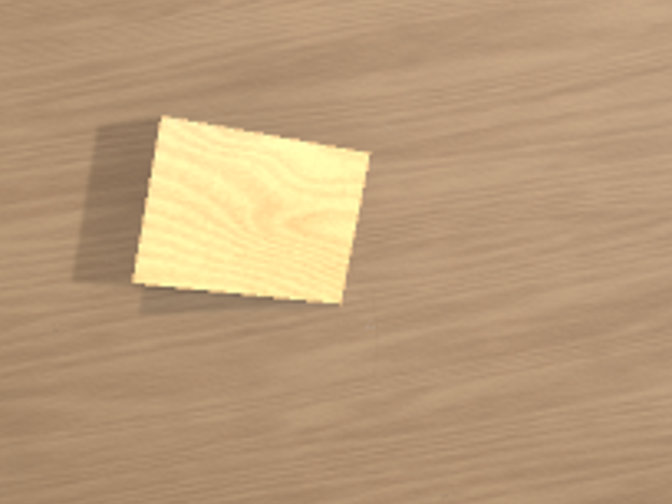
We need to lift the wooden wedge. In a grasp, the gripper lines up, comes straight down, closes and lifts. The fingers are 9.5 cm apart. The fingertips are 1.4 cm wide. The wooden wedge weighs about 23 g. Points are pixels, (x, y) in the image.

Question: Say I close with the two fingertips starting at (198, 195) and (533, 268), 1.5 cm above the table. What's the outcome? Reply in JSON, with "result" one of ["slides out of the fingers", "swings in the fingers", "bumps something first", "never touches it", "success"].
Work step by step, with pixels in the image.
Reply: Way in: a finger hits the wooden wedge at (183, 214).
Answer: {"result": "bumps something first"}
